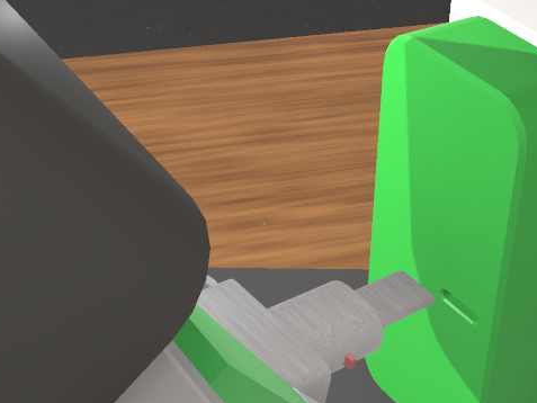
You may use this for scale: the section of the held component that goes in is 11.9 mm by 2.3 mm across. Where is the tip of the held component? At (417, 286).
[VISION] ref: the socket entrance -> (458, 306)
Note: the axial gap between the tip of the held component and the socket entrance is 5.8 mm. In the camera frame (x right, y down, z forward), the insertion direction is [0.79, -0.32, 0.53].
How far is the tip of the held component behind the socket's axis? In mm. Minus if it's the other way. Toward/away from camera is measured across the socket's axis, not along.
3.6
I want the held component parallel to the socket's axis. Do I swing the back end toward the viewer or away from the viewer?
away
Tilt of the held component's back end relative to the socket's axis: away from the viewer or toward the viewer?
toward
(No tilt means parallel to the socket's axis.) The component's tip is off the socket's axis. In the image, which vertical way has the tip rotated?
Up
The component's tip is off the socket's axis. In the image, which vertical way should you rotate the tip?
Down
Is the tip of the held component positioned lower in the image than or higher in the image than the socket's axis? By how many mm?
7.8 mm higher
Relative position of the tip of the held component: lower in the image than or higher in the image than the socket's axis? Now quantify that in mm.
7.8 mm higher
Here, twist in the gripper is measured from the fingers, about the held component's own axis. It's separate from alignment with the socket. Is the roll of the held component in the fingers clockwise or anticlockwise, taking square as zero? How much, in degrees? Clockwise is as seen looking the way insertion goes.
2.0° clockwise
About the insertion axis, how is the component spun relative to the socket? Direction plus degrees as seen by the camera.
CW 6.3°
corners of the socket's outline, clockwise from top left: (442, 288), (476, 316), (475, 325), (441, 297)
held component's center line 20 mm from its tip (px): (352, 316)
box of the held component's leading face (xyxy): [399, 269, 435, 304]
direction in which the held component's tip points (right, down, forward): [0.69, -0.31, 0.65]
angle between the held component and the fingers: 45.2°
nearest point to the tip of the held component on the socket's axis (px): (438, 315)
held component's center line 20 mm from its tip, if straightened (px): (344, 316)
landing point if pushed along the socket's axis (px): (437, 278)
